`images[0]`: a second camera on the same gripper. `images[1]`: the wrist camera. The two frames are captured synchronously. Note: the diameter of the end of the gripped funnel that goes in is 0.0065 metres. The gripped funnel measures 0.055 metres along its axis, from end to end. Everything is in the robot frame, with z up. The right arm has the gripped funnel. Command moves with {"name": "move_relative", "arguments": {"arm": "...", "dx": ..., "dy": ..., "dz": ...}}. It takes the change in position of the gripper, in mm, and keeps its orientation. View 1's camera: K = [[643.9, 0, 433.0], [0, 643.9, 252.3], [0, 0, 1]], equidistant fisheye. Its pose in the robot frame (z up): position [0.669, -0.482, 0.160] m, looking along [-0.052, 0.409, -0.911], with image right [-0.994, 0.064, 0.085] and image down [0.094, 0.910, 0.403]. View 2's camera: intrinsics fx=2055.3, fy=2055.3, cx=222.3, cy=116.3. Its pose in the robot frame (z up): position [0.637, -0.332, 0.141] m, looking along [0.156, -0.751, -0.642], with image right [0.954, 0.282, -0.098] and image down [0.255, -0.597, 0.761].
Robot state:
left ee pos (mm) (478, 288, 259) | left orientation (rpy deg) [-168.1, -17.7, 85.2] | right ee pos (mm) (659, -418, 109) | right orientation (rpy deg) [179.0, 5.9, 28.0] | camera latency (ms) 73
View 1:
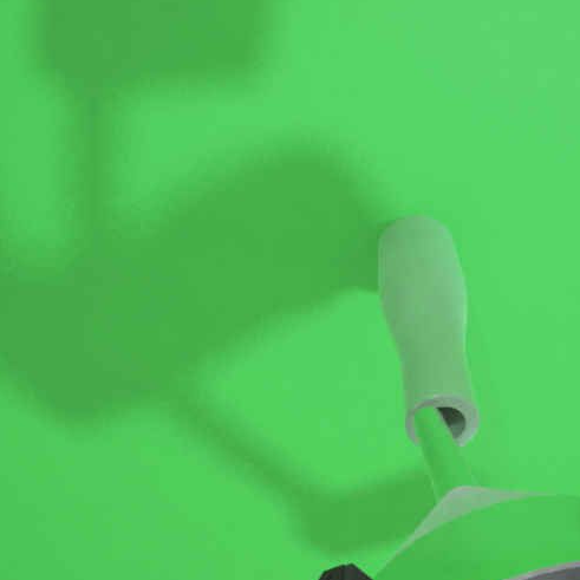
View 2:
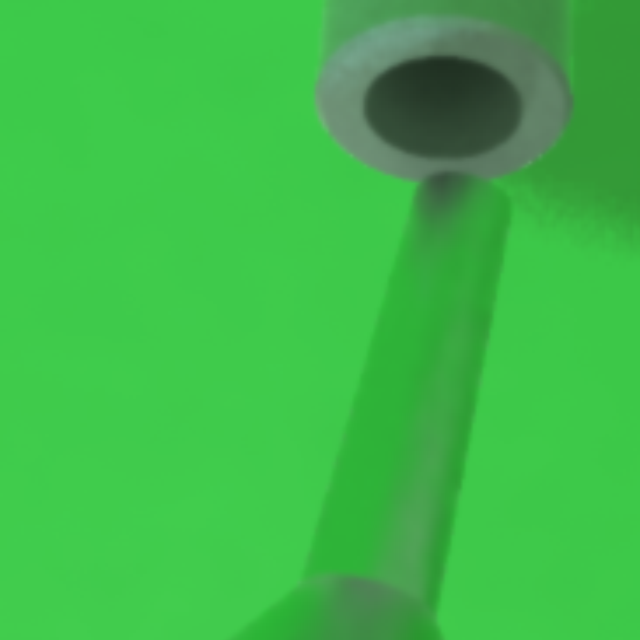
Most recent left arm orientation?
[-168.1, -17.7, 85.2]

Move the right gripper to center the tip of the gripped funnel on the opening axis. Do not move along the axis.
{"name": "move_relative", "arguments": {"arm": "right", "dx": -3, "dy": 4, "dz": 0}}
